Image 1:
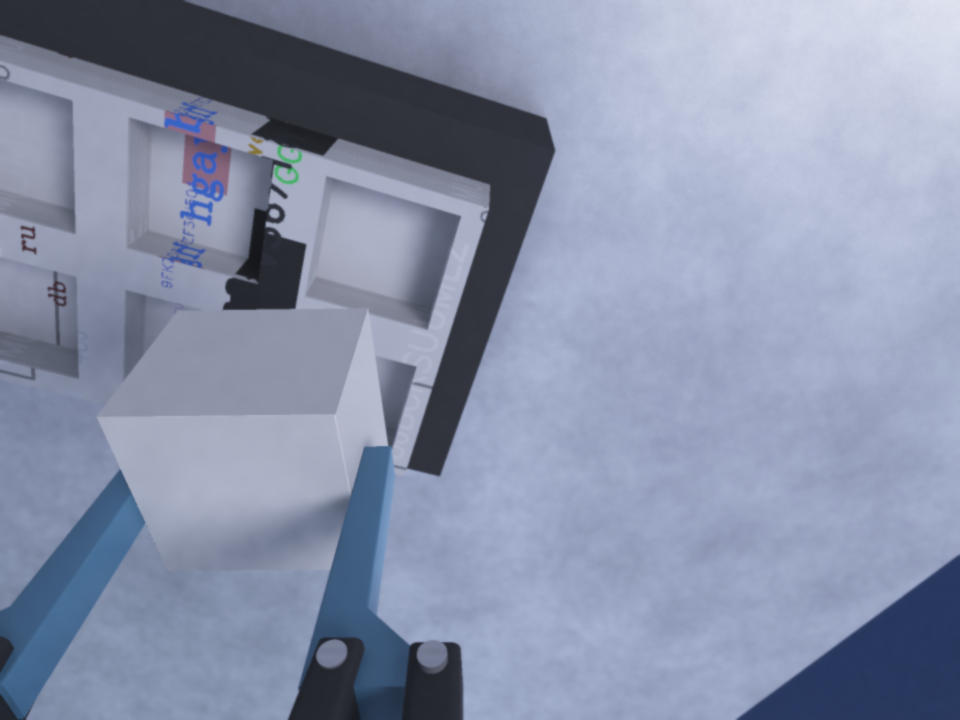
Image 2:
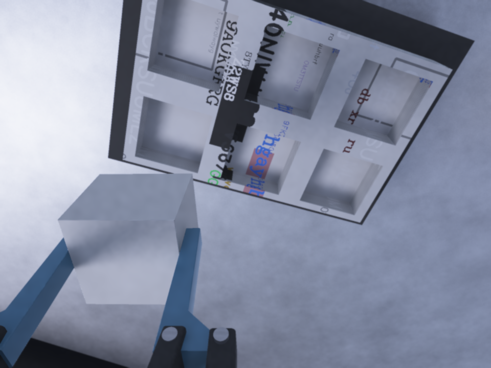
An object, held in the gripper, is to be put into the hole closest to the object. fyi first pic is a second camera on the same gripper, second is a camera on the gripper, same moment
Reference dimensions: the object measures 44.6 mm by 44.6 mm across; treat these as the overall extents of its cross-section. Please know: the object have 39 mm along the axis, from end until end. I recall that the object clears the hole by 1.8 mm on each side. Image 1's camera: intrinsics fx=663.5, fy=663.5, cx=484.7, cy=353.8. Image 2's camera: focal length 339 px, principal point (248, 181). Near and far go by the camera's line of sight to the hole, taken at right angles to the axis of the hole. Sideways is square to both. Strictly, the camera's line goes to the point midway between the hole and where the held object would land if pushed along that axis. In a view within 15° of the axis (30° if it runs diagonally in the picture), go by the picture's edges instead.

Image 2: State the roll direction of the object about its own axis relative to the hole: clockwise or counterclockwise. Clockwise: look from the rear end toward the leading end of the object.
counterclockwise
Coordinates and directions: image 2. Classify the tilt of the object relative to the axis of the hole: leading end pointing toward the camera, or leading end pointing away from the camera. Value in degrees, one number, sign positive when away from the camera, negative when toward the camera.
3
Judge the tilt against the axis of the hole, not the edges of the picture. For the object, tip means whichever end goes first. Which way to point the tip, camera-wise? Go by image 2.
Toward the camera.
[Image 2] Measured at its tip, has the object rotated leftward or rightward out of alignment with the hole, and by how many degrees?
Rightward, 2°
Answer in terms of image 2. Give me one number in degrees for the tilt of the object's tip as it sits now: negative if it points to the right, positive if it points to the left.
-2°
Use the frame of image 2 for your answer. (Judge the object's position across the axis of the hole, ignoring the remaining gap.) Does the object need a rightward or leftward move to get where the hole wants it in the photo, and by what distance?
Leftward, 8.8 mm
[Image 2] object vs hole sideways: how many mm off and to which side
8.8 mm, right
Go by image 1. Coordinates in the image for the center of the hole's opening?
(380, 257)
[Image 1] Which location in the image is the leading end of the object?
(291, 385)
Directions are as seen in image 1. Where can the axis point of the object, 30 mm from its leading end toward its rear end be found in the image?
(255, 470)
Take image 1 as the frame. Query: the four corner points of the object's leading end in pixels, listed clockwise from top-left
(177, 310), (368, 307), (388, 450), (225, 451)
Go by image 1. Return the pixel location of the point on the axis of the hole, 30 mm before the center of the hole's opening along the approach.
(365, 294)
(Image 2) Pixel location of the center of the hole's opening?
(172, 137)
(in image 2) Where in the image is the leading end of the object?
(153, 212)
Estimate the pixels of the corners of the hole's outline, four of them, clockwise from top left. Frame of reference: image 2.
(143, 96), (212, 116), (197, 173), (134, 156)
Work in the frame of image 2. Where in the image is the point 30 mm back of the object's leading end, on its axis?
(133, 251)
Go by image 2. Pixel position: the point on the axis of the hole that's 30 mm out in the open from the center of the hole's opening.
(162, 156)
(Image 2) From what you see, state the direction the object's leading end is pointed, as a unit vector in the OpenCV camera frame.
[0.03, -0.47, 0.88]
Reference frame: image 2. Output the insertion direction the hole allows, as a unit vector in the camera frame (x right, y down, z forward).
[0.02, -0.52, 0.85]
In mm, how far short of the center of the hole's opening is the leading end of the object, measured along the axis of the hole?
87.6 mm
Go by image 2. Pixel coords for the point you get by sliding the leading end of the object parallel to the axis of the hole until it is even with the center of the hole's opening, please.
(184, 140)
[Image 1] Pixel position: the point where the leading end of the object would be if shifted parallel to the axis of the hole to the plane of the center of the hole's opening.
(356, 250)
